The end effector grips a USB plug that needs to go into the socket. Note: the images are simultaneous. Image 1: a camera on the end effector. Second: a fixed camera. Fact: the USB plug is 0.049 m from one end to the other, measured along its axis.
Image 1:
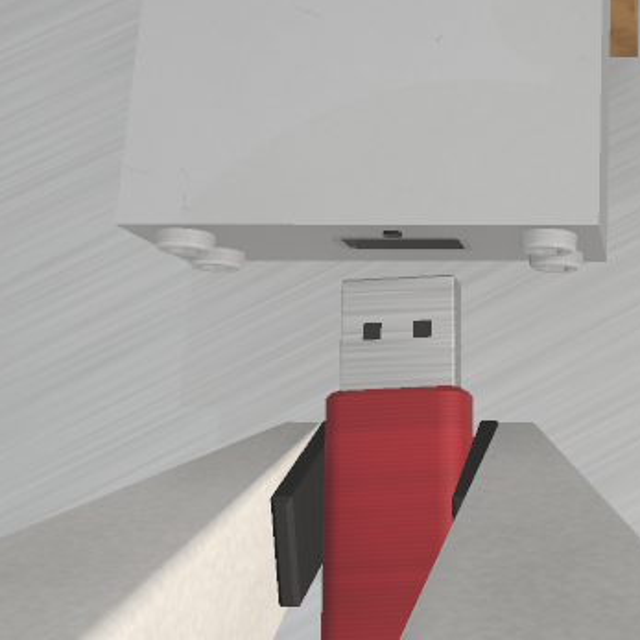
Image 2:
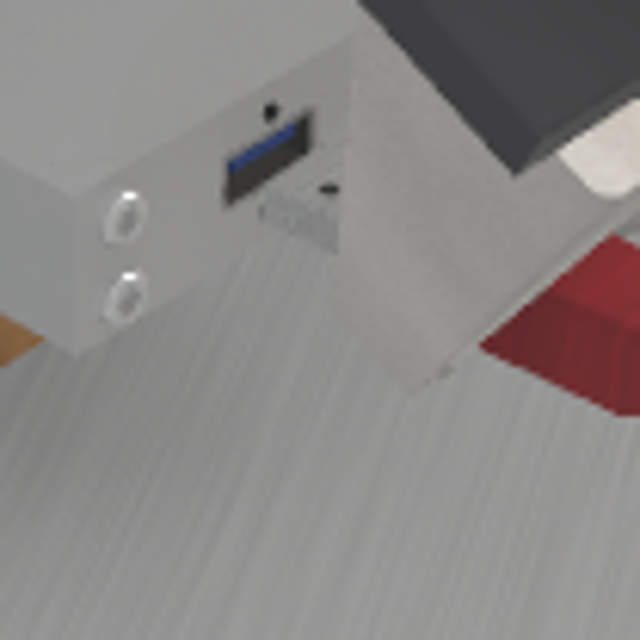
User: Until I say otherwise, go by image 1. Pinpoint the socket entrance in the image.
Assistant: (403, 243)

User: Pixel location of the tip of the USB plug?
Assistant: (402, 280)

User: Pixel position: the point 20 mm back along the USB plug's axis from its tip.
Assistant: (401, 470)

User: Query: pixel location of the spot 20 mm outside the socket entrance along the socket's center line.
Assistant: (392, 430)

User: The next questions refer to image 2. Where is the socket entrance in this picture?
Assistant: (268, 158)

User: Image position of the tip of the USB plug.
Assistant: (299, 176)

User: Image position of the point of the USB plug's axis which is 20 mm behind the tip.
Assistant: (461, 252)

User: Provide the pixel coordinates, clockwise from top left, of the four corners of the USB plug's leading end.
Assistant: (261, 183), (337, 131), (336, 170), (261, 222)

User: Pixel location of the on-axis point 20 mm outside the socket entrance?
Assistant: (422, 239)

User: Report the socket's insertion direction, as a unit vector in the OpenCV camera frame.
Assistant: [-0.76, -0.46, 0.46]

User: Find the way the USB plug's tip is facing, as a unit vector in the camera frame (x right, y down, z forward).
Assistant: [-0.79, -0.43, 0.43]

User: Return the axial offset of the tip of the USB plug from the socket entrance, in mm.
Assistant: 4.1

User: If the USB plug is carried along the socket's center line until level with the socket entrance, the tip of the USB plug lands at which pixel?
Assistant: (268, 160)

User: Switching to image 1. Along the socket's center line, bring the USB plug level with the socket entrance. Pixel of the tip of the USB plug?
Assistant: (404, 244)

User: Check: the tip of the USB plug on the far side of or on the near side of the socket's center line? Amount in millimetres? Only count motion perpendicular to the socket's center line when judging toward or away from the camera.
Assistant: 0.2 mm to the far side

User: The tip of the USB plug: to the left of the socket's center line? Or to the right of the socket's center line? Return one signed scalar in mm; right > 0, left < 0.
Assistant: 0.1

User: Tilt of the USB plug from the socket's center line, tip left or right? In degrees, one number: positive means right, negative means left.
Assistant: -3

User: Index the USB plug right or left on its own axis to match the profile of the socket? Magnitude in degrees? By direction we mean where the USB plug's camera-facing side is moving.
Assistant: 0 degrees

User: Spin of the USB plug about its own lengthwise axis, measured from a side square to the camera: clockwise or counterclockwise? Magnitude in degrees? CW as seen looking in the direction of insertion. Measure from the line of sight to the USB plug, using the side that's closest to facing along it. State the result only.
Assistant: 12 degrees counterclockwise
